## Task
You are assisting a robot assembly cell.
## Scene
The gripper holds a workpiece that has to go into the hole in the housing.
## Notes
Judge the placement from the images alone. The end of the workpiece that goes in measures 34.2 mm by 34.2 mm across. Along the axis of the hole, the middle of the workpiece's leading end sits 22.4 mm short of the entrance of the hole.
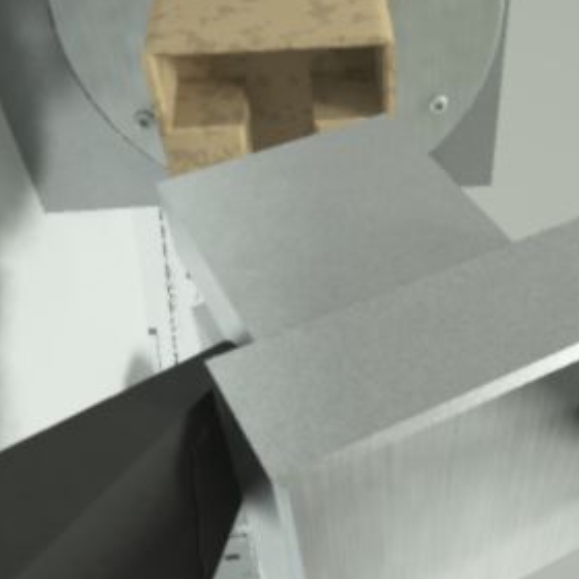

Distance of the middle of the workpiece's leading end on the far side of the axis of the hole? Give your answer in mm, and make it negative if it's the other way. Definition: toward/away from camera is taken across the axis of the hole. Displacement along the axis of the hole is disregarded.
0.3

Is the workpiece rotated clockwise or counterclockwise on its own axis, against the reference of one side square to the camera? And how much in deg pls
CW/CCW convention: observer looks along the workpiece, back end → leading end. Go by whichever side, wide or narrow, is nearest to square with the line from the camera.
clockwise, 22°

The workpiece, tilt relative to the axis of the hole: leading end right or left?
left
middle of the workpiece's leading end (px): (286, 238)
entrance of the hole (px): (282, 151)
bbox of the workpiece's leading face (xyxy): [164, 124, 379, 338]
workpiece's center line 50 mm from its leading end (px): (458, 475)
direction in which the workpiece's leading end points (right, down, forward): [-0.50, -0.68, 0.54]
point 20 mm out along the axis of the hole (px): (284, 227)
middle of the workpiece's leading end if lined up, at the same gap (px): (284, 237)
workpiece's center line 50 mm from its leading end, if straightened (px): (295, 518)
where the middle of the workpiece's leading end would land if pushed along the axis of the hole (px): (283, 152)
